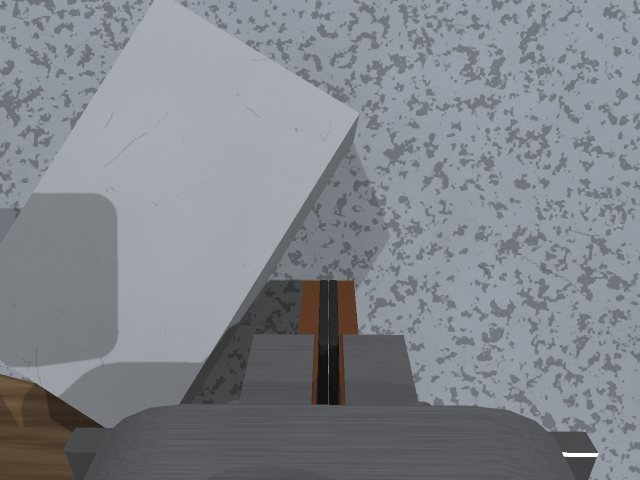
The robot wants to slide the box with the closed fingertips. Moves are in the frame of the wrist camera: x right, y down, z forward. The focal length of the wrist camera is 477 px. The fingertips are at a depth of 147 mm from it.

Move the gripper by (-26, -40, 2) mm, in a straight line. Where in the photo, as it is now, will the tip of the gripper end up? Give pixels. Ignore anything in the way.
(245, 182)

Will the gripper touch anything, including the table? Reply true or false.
true
